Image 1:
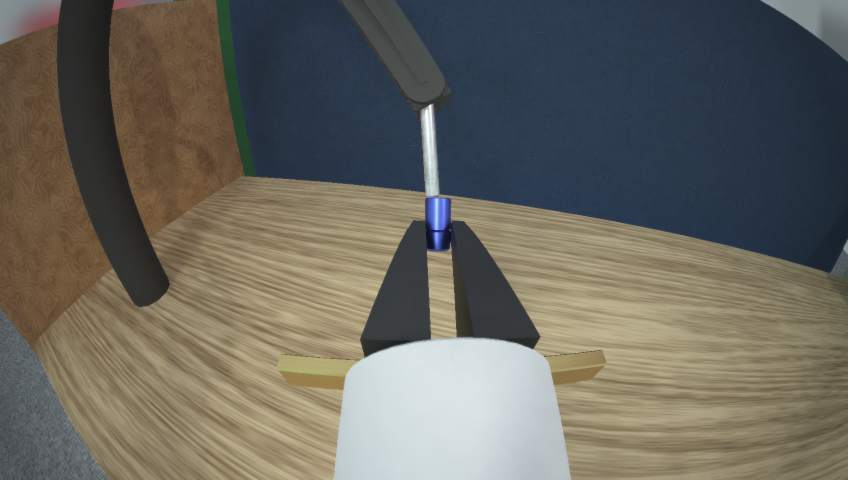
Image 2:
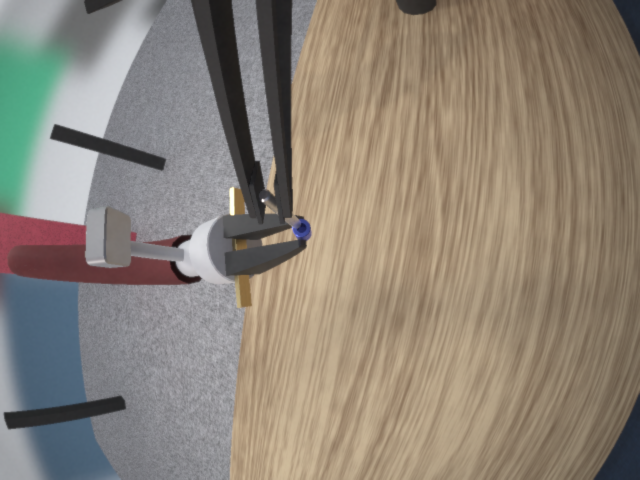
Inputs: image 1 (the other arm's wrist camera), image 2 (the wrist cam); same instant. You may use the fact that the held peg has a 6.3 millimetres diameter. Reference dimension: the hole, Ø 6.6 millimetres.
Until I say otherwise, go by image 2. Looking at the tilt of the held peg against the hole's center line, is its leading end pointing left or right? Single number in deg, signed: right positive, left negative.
11
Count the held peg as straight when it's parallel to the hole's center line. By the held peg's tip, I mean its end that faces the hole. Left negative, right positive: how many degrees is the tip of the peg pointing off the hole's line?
11°
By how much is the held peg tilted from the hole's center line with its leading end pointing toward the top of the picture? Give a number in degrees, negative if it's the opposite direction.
-3
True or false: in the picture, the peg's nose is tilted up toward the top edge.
False
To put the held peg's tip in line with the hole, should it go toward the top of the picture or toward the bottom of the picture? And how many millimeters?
2 mm down
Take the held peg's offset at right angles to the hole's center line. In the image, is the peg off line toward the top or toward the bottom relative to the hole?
Toward the top
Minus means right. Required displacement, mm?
-3 mm
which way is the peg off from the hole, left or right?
left
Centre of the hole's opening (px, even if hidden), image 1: [438, 198]
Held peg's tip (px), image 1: [432, 196]
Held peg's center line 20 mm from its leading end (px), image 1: [430, 152]
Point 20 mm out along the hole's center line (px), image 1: [438, 155]
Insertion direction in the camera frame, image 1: [-0.01, 1.00, 0.09]
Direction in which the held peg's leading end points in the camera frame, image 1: [0.07, 0.96, 0.28]
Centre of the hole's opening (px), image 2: [301, 227]
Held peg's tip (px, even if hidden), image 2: [296, 224]
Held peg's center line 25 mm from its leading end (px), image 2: [284, 213]
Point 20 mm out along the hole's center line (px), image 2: [299, 221]
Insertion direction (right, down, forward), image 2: [-0.01, 0.14, 0.99]
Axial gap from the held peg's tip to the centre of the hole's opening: 1 mm
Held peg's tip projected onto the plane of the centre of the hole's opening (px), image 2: [296, 224]
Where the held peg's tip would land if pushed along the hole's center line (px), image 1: [432, 198]
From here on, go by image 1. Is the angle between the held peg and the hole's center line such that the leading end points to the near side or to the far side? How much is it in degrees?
11° to the far side
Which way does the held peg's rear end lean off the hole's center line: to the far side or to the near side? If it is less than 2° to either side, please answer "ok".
Near side
